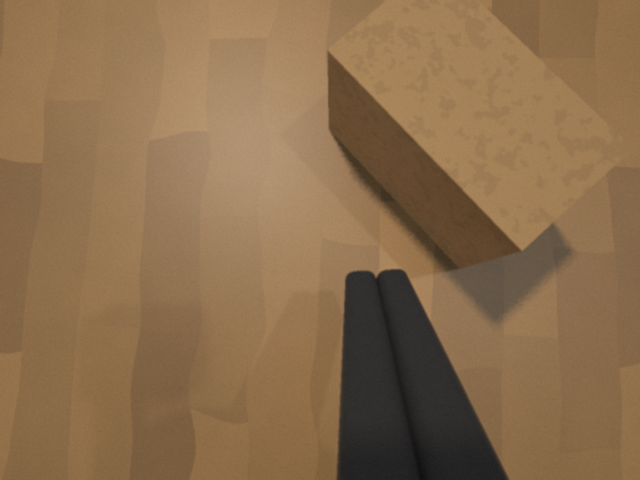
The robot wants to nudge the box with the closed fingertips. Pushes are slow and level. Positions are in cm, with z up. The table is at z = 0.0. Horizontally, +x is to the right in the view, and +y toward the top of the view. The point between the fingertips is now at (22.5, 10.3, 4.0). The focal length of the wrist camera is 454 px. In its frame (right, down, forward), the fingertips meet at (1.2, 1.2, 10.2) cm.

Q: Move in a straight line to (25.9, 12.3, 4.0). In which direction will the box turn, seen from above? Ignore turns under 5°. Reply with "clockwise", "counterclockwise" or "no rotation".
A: counterclockwise
